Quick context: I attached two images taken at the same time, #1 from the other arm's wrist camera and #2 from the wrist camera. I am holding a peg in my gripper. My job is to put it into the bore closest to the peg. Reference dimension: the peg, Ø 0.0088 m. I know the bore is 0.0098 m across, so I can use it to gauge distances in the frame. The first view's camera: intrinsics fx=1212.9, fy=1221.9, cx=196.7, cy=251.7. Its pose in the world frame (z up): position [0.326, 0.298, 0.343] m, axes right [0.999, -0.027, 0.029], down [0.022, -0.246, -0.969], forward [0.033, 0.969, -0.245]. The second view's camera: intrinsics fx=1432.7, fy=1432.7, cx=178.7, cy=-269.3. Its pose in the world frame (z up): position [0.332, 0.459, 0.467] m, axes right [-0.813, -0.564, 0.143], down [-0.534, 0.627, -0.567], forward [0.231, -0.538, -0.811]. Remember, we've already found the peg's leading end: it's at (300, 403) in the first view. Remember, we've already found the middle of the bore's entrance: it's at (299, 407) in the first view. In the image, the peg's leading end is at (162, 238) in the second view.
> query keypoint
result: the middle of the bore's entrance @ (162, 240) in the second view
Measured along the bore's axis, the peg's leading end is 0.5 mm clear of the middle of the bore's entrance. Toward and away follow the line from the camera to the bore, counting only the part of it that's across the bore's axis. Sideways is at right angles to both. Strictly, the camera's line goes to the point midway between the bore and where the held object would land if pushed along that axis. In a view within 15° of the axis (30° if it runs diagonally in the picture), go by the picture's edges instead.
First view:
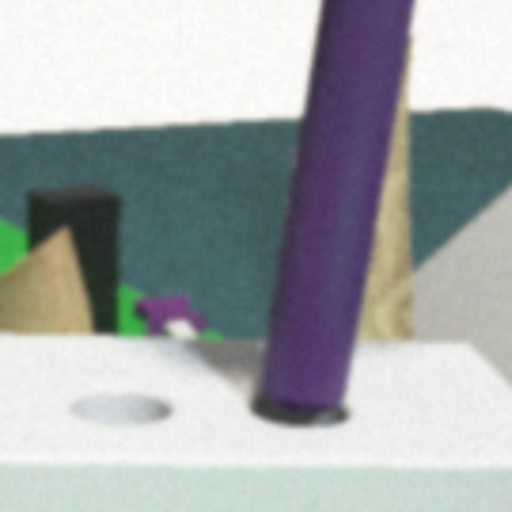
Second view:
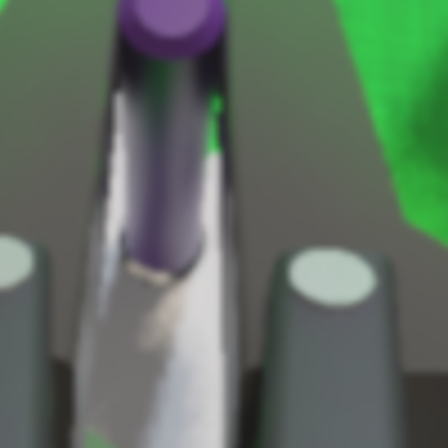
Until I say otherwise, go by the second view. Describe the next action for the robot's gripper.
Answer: Tilt the peg's rear end 6 deg right, pivoting on its tip. Then slide it straight in.
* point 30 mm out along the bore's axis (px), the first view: (321, 96)
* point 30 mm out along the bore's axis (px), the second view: (197, 151)
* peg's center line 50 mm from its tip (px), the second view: (169, 57)
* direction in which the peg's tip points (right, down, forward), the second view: [-0.02, 0.60, 0.80]
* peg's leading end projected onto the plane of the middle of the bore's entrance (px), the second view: (162, 239)
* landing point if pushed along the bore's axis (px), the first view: (299, 407)

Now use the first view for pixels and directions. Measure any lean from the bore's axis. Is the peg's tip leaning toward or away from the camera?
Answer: It's leaning toward the camera.

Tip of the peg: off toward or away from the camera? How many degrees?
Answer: Toward, 3°
